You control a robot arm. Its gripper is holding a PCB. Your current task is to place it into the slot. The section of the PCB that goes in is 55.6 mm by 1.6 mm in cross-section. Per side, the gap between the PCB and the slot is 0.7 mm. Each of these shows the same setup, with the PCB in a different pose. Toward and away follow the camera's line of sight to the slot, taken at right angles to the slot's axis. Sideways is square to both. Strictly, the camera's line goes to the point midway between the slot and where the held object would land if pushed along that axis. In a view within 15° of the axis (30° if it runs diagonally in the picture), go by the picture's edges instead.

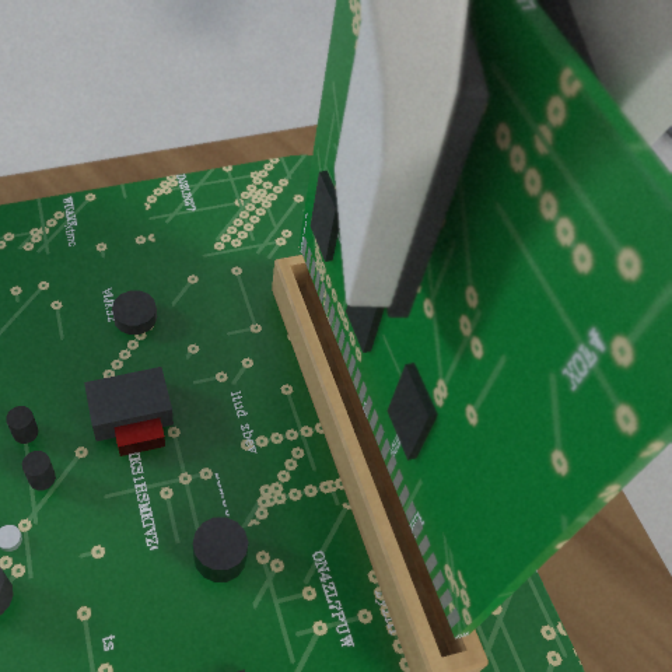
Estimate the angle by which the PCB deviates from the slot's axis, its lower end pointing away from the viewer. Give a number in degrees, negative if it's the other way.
0
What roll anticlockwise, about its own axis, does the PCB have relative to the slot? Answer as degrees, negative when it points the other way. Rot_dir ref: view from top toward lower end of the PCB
0
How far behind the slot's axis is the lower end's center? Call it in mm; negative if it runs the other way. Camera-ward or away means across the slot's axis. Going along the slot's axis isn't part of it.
0
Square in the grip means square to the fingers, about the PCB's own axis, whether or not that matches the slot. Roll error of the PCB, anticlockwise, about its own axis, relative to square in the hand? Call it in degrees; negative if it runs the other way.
15
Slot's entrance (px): (365, 429)
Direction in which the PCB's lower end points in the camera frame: [-0.02, 0.57, 0.82]
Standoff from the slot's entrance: 5 mm

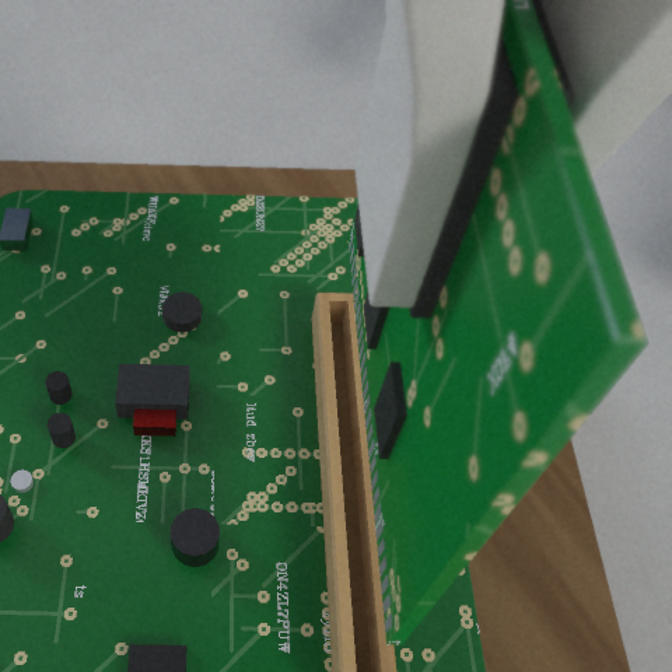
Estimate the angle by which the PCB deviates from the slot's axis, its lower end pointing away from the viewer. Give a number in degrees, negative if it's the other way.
0
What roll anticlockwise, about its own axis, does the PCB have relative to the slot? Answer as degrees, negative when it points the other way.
0
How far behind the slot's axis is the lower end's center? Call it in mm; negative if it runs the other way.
0
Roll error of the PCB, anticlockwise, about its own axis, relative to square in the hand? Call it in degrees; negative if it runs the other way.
0
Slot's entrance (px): (352, 464)
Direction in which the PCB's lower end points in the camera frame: [-0.02, 0.57, 0.82]
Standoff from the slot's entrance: 15 mm

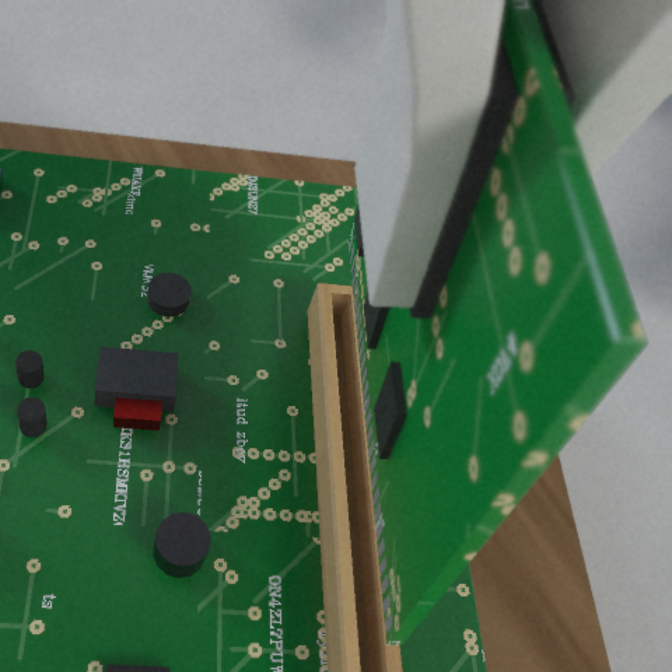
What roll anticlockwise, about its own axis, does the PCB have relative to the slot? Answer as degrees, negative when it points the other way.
0
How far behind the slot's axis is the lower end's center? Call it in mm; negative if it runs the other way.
4
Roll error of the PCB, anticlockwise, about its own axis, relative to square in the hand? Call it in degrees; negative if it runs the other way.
0
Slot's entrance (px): (356, 471)
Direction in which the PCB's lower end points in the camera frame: [-0.02, 0.57, 0.82]
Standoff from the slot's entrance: 7 mm

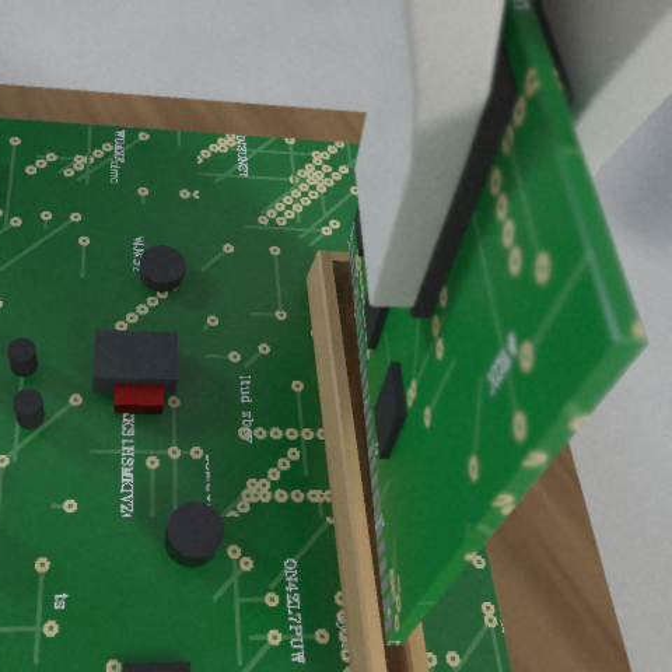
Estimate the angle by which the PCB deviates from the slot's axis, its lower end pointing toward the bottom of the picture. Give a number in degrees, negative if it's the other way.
4
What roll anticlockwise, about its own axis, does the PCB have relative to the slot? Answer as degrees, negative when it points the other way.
-4
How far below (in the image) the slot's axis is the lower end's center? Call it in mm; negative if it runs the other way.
-4
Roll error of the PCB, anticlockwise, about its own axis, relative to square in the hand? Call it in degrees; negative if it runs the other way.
0
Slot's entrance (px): (368, 449)
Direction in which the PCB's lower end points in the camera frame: [-0.02, 0.57, 0.82]
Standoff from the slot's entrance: 2 mm

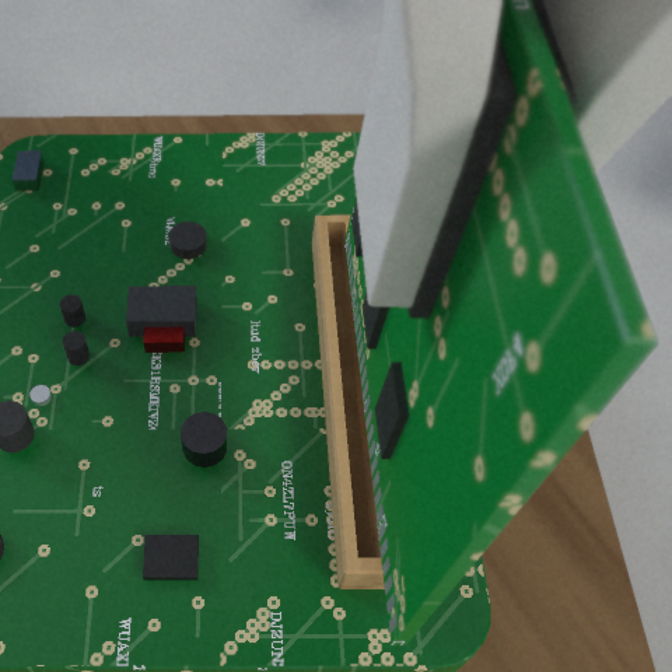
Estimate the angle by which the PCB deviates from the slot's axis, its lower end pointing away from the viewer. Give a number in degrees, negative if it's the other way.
-1
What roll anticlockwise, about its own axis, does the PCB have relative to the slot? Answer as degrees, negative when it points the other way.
0
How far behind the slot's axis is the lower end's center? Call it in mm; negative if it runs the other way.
-14
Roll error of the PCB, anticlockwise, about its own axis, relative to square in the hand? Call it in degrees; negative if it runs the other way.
1
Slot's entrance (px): (350, 367)
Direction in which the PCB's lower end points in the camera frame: [-0.02, 0.57, 0.82]
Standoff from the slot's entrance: 13 mm

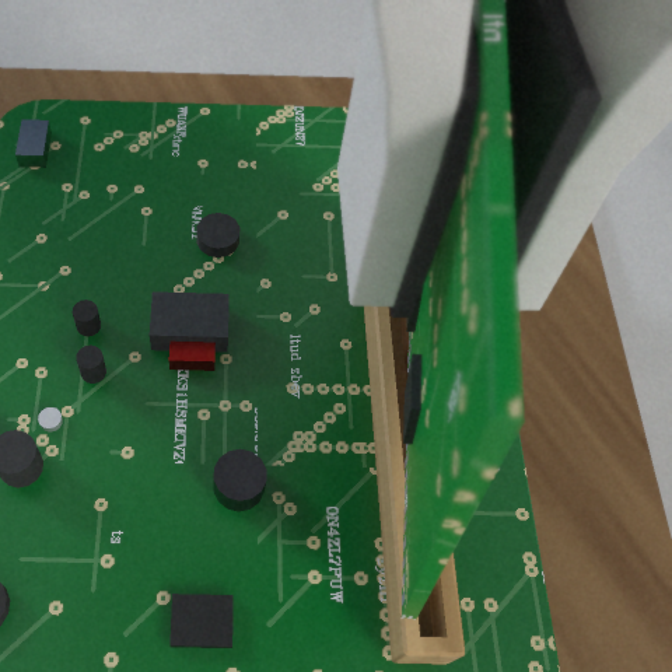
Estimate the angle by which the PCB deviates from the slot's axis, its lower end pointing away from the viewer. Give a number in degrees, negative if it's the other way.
4
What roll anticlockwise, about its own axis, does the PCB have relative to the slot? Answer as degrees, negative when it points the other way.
-7
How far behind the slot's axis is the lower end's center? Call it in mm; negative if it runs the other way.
1
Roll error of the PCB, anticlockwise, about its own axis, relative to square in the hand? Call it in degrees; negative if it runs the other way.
-7
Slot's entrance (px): (409, 402)
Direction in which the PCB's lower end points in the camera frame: [0.11, 0.48, 0.87]
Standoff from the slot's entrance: 2 mm

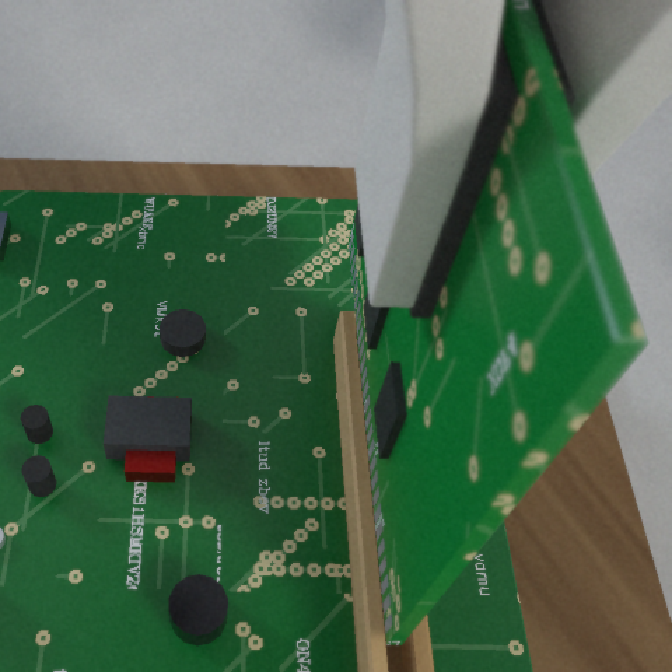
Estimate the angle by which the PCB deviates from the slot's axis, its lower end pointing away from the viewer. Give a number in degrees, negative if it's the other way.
0
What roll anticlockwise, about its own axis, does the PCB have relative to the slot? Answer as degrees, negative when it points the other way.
0
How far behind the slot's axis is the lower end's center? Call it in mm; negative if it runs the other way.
12
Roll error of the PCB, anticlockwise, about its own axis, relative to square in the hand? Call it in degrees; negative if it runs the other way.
0
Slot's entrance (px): (386, 520)
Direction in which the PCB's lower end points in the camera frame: [-0.02, 0.57, 0.82]
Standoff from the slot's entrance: 1 mm

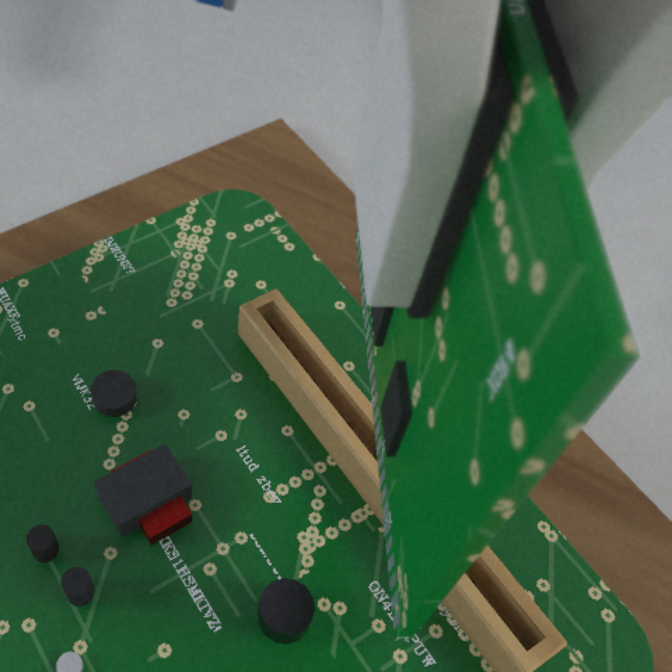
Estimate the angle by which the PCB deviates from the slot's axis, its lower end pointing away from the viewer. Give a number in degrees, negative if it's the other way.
2
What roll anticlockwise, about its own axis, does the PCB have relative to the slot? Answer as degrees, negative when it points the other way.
-33
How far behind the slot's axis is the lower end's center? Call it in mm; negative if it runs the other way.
1
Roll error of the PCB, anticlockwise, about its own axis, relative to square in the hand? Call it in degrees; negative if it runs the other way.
0
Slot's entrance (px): (383, 453)
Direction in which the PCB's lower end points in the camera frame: [0.00, 0.55, 0.83]
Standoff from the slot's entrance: 9 mm
